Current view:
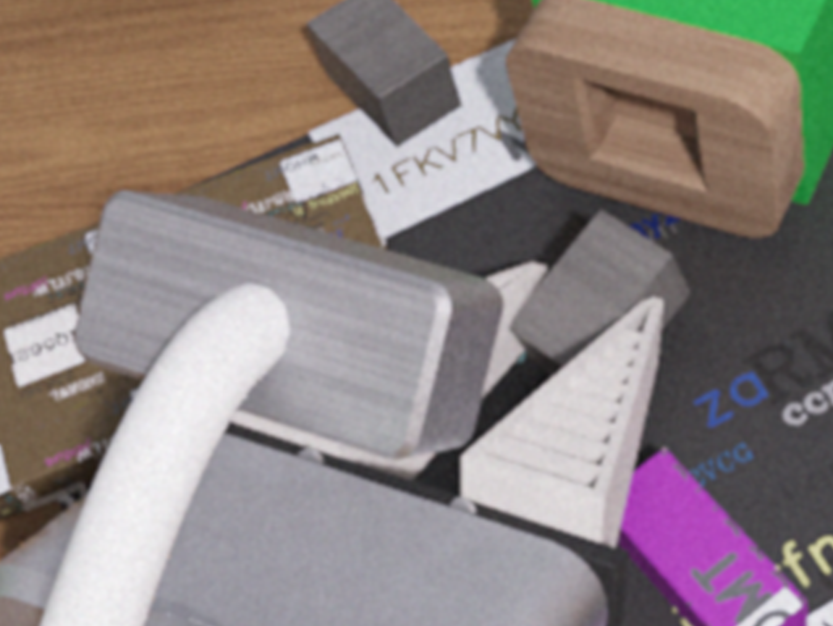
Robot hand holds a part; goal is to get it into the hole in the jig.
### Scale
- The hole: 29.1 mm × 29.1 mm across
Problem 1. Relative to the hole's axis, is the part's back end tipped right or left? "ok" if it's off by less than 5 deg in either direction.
Left
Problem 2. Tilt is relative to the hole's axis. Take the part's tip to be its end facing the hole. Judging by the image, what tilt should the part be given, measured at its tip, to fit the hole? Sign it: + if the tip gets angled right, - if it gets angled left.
-11°
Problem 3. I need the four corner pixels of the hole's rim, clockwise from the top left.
(579, 83), (689, 113), (698, 185), (595, 156)
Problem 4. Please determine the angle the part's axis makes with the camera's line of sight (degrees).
77 deg
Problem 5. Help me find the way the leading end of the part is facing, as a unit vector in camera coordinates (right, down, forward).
[0.59, -0.76, 0.27]
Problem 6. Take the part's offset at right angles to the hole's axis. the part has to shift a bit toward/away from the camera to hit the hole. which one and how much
toward, 8.7 mm
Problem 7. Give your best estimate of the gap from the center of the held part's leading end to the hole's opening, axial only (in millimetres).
23.8 mm
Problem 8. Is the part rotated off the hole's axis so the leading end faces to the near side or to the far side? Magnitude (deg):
Near side, 17 deg
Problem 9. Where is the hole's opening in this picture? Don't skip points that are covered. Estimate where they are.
(640, 135)
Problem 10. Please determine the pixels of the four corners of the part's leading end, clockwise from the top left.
(603, 210), (671, 253), (689, 290), (624, 248)
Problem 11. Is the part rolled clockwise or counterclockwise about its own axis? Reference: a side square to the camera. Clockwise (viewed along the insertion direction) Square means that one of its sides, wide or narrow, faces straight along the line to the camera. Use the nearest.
Counterclockwise
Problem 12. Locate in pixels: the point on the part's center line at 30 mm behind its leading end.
(571, 345)
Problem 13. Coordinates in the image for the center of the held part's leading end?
(647, 251)
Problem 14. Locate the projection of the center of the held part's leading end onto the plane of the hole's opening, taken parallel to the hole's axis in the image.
(683, 178)
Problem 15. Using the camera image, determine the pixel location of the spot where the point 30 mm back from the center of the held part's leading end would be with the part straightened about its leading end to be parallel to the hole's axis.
(597, 349)
